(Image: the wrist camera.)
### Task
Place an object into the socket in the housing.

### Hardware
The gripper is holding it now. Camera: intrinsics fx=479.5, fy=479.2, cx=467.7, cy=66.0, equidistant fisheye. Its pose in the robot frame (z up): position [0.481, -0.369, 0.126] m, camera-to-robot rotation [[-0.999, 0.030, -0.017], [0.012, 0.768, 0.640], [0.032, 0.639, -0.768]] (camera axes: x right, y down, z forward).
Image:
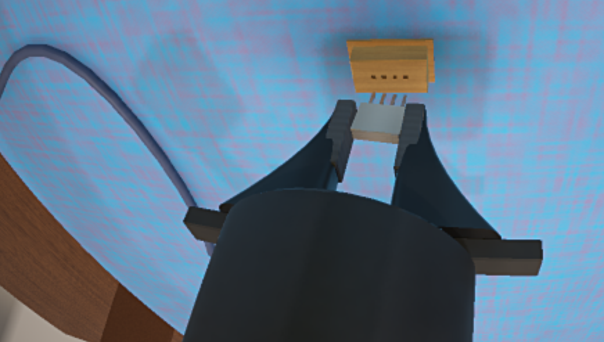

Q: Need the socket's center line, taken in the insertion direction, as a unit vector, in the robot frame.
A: [0.00, 0.00, -1.00]

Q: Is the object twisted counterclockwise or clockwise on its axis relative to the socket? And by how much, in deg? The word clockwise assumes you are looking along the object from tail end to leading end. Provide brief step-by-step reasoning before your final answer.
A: Across its leading end, its midline runs from [372, 93] to [407, 96]
Matched to the socket, that would run from [372, 93] to [407, 96]
So it's rolled about 0°
=> 0°

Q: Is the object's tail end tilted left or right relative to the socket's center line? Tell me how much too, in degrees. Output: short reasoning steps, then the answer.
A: Leading end at [389, 94]
10 mm back along its center line: [382, 116]
If it were straight, that would be at [387, 116]
The difference has a component of 4.7 px left
At about 3.23 px/mm, that's 4.7 / 3.23 = 1.5 mm
Its tail end leans asin(1.5 / 10) = 9° that way, so its leading end points right
=> 9° left

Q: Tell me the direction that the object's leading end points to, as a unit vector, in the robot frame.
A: [-0.14, 0.02, -0.99]

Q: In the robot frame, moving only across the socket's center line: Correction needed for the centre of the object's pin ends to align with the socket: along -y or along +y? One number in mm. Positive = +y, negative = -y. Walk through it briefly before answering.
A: Move right ≈ -0.9 mm, along [-0.98, 0.22, 0.00]
Move farther from the camera ≈ -3.9 mm, along [0.22, 0.98, 0.00]
y: -0.9 × 0.22 + -3.9 × 0.98 = -4.0 mm
=> -4.0

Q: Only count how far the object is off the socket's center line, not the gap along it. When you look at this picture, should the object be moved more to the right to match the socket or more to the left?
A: left

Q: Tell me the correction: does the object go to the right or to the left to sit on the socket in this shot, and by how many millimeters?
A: To the left, 0.9 millimeters

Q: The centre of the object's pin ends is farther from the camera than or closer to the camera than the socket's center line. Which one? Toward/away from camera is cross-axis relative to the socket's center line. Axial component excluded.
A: farther

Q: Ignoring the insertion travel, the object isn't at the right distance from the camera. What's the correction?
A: Bring it closer to the camera.

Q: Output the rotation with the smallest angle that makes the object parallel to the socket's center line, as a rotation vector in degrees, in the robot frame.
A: [-1, -8, 0]

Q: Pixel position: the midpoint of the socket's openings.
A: [389, 77]

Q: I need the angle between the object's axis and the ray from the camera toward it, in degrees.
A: 45

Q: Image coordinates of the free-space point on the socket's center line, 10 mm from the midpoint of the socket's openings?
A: [386, 98]

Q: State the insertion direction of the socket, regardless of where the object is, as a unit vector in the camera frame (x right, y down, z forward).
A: [-0.03, -0.64, 0.77]

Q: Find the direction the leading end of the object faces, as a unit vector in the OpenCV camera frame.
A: [0.11, -0.62, 0.78]

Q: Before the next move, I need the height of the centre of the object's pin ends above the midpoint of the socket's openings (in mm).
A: 3.9

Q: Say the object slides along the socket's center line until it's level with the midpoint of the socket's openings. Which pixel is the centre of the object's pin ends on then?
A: [391, 86]
